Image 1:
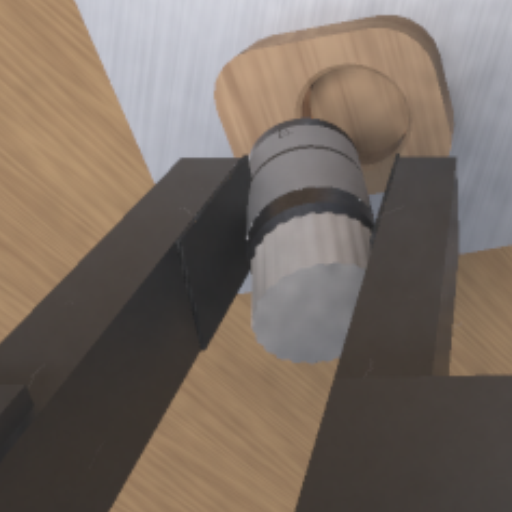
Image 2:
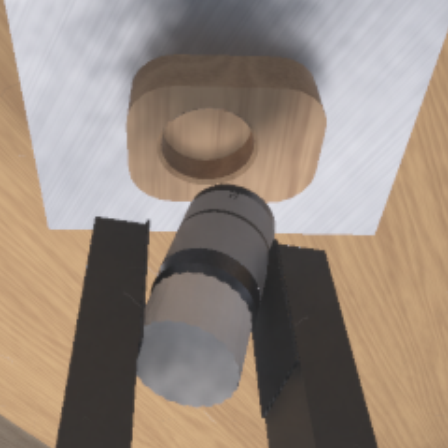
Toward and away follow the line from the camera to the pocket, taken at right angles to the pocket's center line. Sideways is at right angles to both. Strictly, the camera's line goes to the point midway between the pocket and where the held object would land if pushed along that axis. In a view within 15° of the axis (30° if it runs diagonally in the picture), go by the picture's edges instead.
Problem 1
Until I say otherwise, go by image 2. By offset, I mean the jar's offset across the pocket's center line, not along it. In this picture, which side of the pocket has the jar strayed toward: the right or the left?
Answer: It has strayed toward the right.
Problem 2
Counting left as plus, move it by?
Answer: 5 mm
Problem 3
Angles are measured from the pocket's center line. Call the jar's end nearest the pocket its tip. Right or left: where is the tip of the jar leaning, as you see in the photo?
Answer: right
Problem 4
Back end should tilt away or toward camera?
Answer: away
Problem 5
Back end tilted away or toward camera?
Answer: toward
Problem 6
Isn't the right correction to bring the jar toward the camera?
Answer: Yes
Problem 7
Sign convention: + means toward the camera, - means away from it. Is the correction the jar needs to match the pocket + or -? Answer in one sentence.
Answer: The correction is +.
